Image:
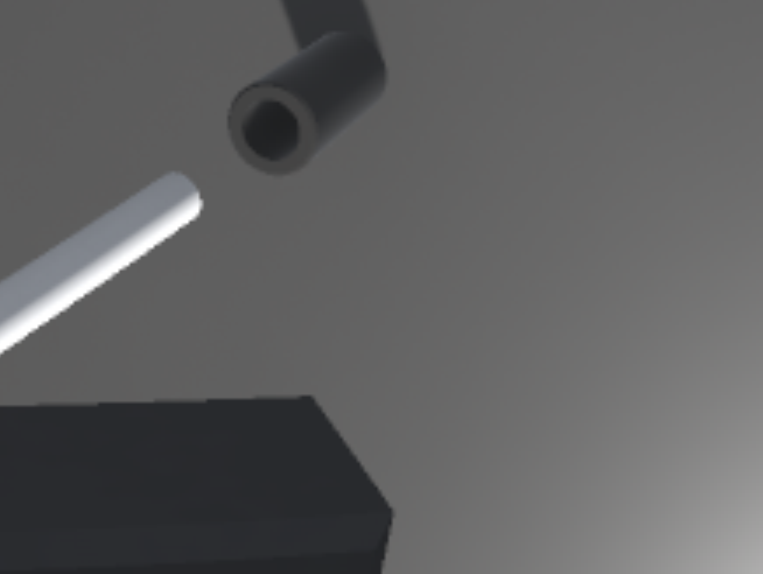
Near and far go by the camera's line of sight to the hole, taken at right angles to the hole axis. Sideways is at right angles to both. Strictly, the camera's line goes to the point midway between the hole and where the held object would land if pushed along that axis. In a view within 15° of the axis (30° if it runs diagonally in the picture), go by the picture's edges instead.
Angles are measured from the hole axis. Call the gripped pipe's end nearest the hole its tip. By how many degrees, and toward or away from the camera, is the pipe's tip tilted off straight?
12.7 degrees, toward the camera.
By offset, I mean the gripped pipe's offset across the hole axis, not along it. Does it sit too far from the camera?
Yes.
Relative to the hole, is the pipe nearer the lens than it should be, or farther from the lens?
Farther
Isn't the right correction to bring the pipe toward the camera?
Yes
